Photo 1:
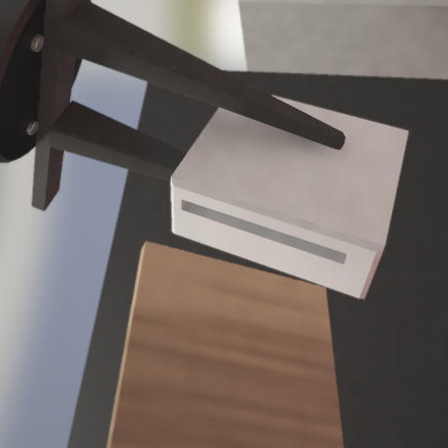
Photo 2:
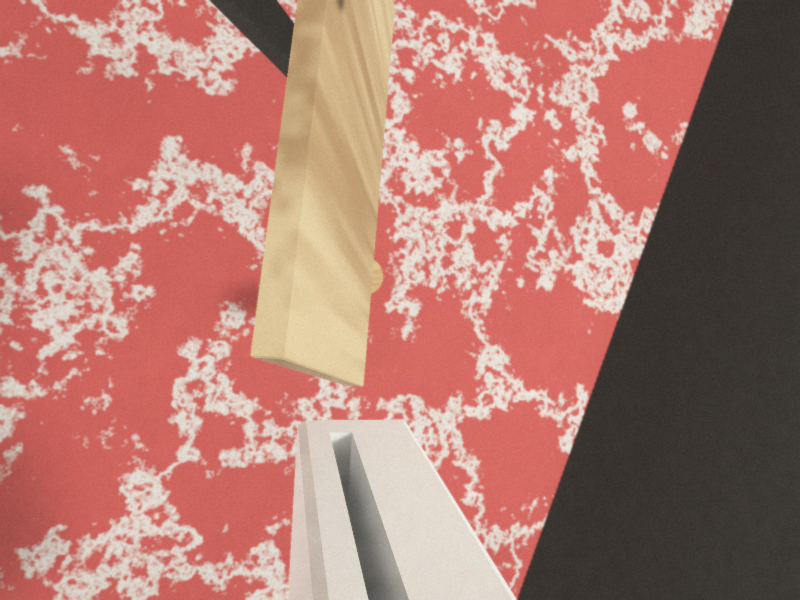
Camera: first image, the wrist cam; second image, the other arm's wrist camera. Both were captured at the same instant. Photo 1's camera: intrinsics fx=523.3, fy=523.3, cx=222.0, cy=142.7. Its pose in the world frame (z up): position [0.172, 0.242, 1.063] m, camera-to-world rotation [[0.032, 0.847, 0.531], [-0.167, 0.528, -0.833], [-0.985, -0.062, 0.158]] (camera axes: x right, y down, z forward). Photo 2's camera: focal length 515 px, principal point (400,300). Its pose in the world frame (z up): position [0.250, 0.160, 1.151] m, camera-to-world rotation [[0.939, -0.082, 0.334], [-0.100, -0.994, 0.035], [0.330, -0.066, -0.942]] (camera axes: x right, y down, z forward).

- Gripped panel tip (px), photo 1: (236,268)
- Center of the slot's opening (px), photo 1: (259,230)
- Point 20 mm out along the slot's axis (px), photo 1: (233,289)
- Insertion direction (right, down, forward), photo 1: [0.37, -0.59, 0.71]
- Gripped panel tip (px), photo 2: (323,376)
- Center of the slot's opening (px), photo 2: (358,493)
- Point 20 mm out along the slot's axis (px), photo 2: (367,366)
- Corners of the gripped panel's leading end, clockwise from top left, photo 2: (250,357), (283,359), (363,386), (344,385)
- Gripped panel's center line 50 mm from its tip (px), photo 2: (354,71)
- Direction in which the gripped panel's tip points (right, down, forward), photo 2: [-0.07, 0.97, -0.22]
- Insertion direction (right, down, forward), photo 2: [-0.08, 0.99, 0.13]
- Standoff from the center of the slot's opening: 18 mm
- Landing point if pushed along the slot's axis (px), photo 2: (316,496)
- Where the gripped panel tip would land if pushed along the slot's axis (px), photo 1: (261,214)
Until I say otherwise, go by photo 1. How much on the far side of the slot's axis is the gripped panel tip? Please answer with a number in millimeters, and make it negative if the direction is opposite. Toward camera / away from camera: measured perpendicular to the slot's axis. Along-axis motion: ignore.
-6
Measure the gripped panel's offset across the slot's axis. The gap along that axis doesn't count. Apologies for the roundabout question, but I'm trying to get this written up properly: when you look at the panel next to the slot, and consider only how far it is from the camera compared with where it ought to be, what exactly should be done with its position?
Move it farther from the camera
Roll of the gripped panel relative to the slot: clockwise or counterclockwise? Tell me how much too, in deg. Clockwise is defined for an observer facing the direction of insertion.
Clockwise, 20°
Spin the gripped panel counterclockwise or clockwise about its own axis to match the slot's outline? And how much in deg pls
Counterclockwise, 20°
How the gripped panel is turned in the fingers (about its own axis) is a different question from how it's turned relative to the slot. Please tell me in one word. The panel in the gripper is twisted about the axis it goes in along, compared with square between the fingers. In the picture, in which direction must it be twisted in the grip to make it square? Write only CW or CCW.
CCW
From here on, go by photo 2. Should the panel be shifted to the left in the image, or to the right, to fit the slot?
It should be shifted to the right.
